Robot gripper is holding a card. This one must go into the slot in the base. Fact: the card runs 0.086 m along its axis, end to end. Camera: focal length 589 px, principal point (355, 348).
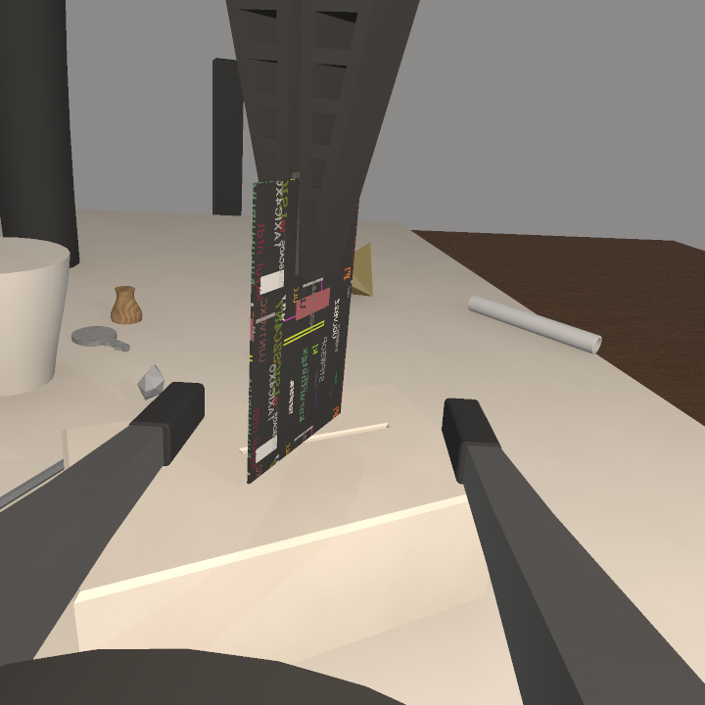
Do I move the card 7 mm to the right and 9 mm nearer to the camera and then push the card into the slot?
No. That move goes the wrong way. Twist the card 35° clockwise, as seen from its upper end. Shift the card 7 mm to the right and 9 mm further from the camera. Then push it straight in.
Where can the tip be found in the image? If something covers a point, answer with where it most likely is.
(299, 444)
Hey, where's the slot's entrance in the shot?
(319, 437)
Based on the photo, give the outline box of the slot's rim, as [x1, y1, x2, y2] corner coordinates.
[242, 423, 388, 452]
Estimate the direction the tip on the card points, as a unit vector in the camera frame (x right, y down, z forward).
[-0.09, 0.92, 0.38]
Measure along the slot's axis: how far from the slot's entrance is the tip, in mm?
2 mm
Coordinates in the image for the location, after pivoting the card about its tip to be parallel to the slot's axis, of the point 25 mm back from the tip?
(303, 377)
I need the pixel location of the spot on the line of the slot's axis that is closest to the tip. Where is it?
(320, 431)
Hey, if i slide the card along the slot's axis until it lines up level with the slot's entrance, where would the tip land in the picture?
(298, 450)
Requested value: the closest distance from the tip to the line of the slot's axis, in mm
11
